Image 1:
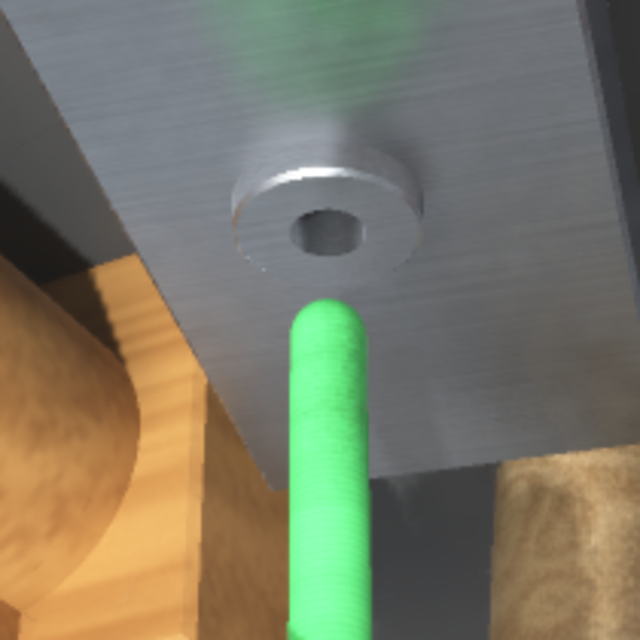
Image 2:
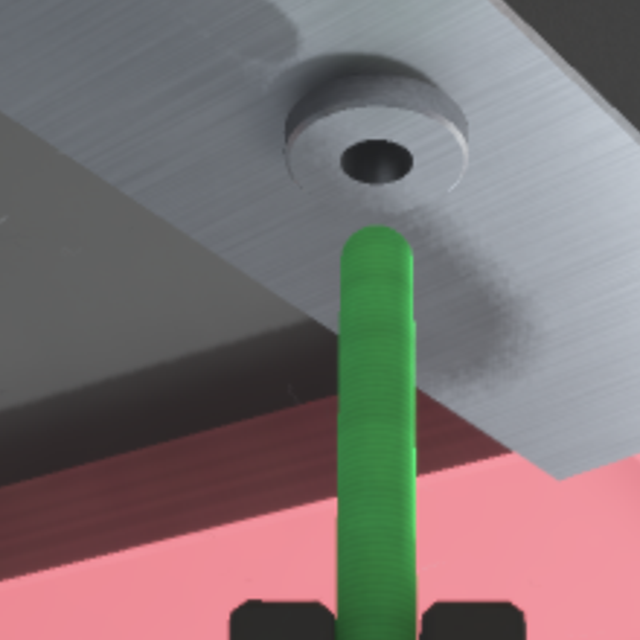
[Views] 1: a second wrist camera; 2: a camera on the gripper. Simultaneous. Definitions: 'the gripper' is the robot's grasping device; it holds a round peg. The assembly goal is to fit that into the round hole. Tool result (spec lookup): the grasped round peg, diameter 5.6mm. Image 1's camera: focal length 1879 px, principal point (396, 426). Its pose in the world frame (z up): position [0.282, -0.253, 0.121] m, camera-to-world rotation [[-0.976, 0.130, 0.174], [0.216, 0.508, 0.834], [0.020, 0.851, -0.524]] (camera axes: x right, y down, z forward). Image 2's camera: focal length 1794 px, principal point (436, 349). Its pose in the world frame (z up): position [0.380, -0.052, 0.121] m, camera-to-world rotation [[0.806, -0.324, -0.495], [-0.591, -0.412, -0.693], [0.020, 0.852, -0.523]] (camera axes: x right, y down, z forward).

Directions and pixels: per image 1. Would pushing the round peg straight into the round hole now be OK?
Yes. It's lined up and straight, so slide it straight in.
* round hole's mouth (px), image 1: (327, 233)
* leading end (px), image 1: (328, 306)
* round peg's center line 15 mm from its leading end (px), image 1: (329, 481)
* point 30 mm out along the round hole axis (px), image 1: (328, 585)
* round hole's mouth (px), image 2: (376, 162)
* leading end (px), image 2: (376, 232)
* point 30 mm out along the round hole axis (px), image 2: (377, 498)
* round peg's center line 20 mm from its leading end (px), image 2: (376, 459)
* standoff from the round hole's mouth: 7 mm
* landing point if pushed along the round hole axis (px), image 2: (376, 162)
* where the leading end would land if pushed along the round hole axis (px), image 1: (328, 233)

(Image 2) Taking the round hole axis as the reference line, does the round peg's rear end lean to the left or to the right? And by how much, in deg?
0°
